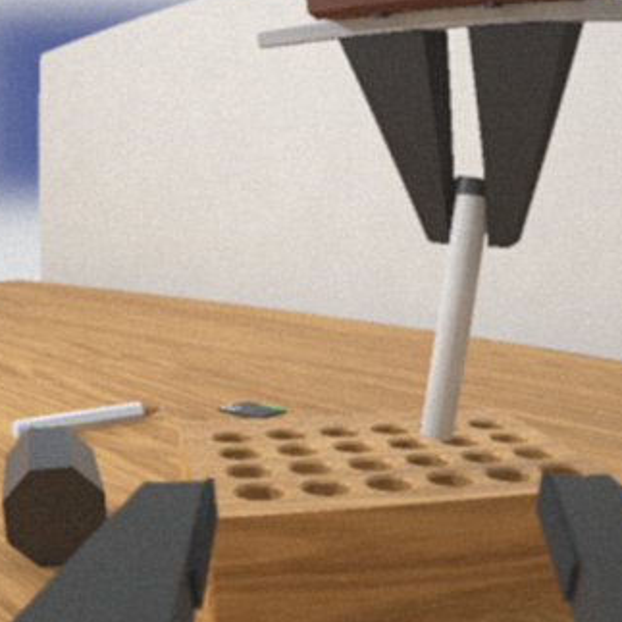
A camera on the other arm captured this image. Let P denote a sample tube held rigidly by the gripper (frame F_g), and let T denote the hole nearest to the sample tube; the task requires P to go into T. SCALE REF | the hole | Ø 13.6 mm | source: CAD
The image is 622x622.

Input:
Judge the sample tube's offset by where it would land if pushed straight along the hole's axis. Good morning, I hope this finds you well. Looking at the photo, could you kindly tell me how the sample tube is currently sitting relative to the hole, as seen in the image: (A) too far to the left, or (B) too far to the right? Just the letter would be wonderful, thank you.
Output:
B
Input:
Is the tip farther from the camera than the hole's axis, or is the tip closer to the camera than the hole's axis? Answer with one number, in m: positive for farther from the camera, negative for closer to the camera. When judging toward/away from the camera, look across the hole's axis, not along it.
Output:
-0.0060
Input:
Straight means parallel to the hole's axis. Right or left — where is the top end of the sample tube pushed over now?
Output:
It is pushed over to the right.
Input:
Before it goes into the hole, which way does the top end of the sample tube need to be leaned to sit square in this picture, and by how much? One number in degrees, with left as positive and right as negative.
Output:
6°
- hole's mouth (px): [428, 459]
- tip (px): [436, 436]
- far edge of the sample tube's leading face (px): [436, 434]
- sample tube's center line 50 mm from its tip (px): [462, 274]
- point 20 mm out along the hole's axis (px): [432, 398]
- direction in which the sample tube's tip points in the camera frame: [-0.14, 0.97, 0.21]
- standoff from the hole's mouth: 0.0092 m
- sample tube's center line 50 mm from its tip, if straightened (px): [443, 273]
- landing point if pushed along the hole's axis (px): [434, 465]
